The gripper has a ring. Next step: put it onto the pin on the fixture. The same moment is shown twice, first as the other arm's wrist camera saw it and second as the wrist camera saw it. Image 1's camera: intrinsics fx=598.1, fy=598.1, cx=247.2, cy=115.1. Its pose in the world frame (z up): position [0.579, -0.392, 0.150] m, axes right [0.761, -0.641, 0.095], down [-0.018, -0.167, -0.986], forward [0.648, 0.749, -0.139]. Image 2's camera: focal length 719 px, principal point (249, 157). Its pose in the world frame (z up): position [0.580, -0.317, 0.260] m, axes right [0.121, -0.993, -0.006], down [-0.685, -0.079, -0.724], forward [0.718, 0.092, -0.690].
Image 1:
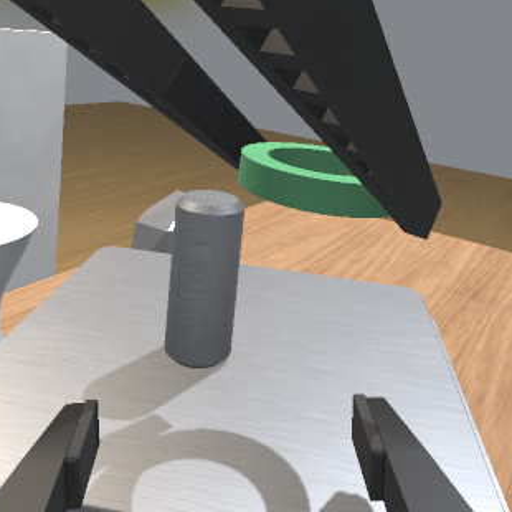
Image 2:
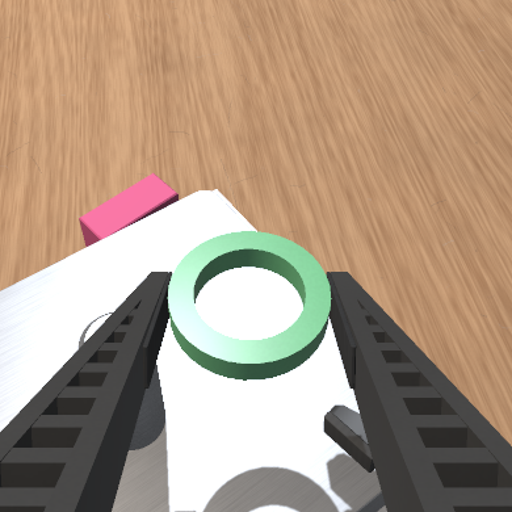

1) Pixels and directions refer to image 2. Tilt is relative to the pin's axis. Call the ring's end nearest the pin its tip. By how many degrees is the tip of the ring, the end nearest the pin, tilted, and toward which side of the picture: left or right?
2° to the left
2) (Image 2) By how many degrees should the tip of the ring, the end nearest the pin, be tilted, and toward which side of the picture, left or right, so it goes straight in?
2° to the right
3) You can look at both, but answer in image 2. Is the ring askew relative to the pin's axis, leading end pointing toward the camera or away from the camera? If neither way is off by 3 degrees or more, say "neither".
neither
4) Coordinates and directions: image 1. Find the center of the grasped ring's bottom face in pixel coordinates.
(320, 190)
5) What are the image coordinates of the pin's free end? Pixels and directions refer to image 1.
(211, 197)
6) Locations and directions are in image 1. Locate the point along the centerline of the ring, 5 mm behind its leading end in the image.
(324, 169)
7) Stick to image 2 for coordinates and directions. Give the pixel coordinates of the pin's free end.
(114, 338)
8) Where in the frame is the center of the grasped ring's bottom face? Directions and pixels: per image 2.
(249, 309)
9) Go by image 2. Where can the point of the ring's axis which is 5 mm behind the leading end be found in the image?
(249, 297)
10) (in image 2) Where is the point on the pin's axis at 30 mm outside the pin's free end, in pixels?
(95, 262)
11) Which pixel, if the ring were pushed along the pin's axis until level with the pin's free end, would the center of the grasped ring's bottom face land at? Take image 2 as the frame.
(249, 333)
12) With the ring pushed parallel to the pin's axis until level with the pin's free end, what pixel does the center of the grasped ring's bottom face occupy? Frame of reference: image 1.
(315, 234)
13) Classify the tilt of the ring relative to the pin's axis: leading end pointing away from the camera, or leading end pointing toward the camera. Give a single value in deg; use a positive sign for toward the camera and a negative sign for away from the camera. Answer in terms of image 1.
0
